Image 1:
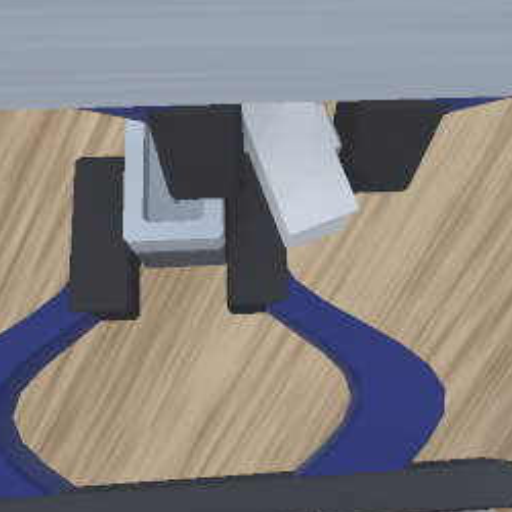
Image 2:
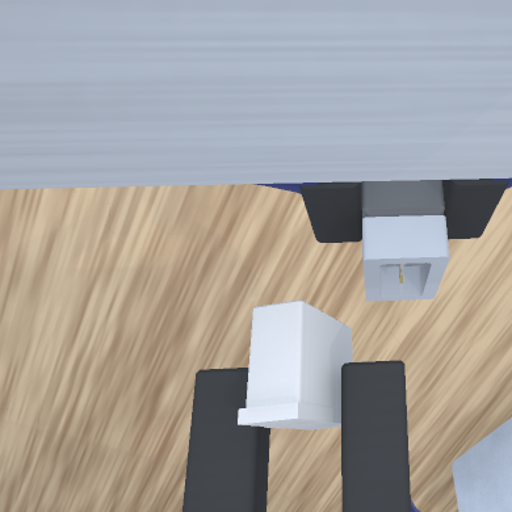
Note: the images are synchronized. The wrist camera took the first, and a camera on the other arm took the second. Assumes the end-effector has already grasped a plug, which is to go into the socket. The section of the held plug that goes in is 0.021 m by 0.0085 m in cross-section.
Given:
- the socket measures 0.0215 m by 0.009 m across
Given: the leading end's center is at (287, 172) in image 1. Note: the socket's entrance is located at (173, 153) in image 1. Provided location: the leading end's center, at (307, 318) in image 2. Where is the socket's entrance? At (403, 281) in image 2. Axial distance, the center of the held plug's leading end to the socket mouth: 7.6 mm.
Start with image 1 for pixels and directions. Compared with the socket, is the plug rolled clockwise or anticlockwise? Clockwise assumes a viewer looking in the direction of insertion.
Anticlockwise
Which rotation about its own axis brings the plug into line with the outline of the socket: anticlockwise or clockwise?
Clockwise
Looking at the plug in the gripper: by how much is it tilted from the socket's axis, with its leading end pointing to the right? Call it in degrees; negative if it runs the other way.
+1
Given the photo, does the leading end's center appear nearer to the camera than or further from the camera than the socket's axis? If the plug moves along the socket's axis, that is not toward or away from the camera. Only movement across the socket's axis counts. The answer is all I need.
Nearer
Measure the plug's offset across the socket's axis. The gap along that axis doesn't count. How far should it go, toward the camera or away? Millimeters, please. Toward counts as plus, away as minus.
-7.6 mm
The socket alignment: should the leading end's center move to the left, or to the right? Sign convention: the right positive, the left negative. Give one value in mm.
-16.4
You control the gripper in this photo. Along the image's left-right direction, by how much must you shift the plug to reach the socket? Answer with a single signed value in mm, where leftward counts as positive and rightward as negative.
+16.4 mm
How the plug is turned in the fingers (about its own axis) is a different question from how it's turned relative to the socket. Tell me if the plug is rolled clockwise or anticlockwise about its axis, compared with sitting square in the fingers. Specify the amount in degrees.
19 degrees anticlockwise
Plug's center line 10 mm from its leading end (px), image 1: (289, 153)
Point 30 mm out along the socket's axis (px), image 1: (147, 71)
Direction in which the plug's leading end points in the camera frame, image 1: [-0.06, 0.31, 0.95]
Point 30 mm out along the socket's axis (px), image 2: (412, 460)
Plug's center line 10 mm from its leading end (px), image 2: (305, 380)
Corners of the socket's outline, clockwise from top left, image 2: (379, 264), (432, 262), (422, 295), (379, 297)
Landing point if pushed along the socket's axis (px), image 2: (308, 275)
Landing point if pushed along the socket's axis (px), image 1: (285, 187)
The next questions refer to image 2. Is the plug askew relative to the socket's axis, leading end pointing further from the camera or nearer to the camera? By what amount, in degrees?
2 degrees further
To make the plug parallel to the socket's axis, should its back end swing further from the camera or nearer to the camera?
Further
